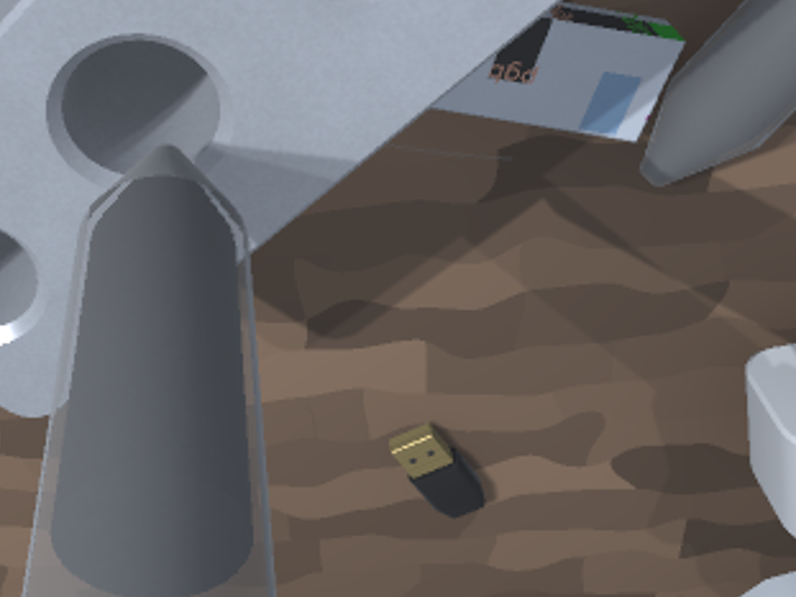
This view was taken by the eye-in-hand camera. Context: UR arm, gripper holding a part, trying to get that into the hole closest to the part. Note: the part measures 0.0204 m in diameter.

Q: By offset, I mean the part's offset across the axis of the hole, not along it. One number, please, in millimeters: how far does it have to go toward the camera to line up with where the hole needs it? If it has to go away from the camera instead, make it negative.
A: +3.5 mm
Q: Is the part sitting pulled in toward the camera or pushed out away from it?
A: Pushed out away from the camera, 3.5 mm.
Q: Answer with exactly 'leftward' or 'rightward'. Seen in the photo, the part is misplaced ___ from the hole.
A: rightward
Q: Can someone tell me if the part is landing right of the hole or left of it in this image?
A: It's landing right of it.
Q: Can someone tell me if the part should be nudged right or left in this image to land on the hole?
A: It should be nudged left.
